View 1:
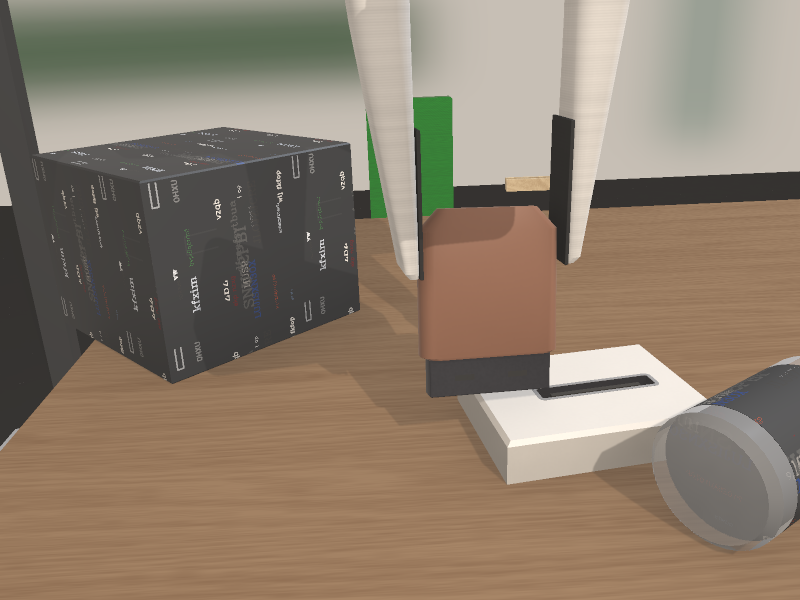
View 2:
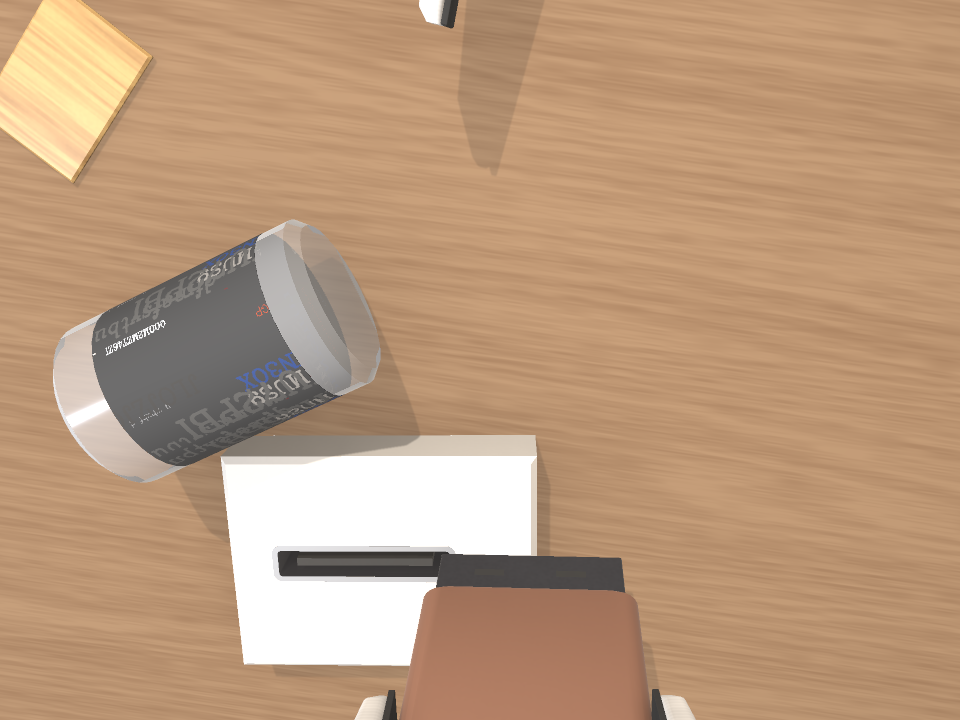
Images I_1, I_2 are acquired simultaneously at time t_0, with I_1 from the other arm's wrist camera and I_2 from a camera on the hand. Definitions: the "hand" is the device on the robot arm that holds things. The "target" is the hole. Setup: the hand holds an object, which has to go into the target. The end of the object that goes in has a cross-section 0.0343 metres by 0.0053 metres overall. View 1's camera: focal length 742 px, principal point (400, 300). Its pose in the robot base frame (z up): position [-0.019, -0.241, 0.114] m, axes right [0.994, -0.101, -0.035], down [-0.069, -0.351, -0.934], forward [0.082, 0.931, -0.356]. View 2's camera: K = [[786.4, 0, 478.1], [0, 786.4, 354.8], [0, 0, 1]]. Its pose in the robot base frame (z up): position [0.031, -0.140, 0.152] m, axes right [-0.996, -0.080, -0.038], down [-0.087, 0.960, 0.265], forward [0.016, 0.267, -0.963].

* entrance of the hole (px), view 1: (595, 386)
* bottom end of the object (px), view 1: (488, 390)
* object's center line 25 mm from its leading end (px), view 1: (487, 301)
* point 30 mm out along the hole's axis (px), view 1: (602, 289)
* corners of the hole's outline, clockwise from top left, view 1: (535, 389), (646, 375), (655, 383), (542, 398)
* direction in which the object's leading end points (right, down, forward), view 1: [0.02, 0.99, 0.15]
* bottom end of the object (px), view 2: (530, 565)
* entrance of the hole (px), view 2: (363, 564)
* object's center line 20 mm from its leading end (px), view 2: (527, 647)
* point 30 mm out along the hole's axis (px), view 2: (331, 659)
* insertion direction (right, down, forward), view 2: [0.04, -0.26, 0.96]
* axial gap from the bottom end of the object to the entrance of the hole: 4.6 mm
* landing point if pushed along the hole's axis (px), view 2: (530, 553)
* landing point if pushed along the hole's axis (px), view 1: (488, 405)
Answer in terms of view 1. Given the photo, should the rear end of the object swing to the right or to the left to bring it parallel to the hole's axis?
right
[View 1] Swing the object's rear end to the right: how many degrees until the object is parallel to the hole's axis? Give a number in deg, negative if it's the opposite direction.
2
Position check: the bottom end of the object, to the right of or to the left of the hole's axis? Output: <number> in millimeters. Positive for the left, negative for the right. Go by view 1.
29.8
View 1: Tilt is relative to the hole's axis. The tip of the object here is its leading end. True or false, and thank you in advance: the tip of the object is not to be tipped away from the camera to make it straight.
False
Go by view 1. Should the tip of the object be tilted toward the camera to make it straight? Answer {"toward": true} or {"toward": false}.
{"toward": false}
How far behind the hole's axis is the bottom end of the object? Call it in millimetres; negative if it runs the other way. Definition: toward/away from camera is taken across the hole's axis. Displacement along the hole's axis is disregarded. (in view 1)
-15.1
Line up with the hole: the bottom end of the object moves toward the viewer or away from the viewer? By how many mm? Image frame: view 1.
15.1 mm away
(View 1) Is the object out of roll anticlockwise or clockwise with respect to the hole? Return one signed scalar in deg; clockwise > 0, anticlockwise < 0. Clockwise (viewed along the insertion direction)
-1
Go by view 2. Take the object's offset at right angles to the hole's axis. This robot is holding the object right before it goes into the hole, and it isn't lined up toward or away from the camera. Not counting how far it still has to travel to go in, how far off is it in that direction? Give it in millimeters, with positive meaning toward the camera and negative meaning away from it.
+7.9 mm
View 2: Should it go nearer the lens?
No
